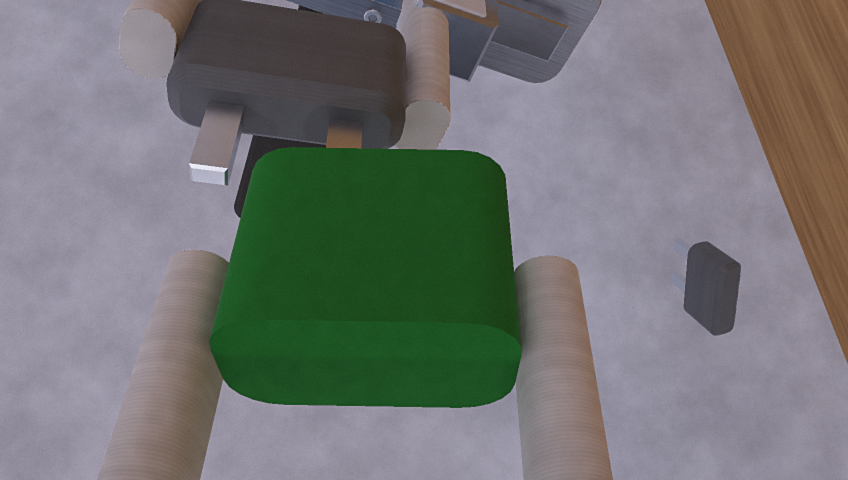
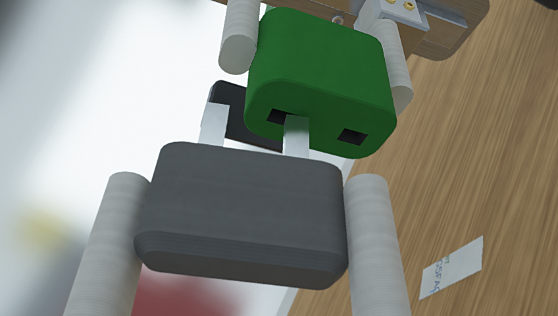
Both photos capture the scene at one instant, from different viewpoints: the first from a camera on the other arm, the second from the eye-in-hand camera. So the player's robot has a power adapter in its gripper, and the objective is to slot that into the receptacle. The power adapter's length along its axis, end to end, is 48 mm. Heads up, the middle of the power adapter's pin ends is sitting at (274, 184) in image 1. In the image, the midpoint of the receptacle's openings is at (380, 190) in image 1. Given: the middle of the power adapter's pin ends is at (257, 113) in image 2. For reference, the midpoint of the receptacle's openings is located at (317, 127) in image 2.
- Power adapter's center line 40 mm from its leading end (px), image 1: (299, 54)
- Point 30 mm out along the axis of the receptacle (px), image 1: (388, 82)
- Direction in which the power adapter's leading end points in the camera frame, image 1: [0.02, 0.74, -0.67]
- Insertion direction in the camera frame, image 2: [0.02, -0.77, 0.63]
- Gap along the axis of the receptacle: 0.5 mm
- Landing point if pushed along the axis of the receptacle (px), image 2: (257, 112)
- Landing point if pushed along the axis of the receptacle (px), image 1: (274, 187)
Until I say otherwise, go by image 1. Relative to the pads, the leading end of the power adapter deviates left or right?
Right
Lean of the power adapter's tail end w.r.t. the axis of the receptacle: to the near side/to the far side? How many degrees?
Far side, 2 deg
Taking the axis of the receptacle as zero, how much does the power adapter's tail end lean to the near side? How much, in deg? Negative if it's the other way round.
-2
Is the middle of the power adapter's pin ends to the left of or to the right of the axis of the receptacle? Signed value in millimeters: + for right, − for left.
-17.8
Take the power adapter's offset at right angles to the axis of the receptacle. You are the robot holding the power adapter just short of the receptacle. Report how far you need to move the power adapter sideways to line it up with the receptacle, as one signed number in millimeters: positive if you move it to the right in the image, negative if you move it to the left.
+17.8 mm
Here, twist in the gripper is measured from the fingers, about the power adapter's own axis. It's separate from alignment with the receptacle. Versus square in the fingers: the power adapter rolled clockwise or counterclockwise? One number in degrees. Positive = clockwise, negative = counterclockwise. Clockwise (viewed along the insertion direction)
10
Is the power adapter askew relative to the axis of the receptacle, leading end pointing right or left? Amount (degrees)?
Right, 1 deg
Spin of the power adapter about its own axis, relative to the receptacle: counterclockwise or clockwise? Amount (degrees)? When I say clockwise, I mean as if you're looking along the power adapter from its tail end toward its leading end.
Counterclockwise, 10 deg
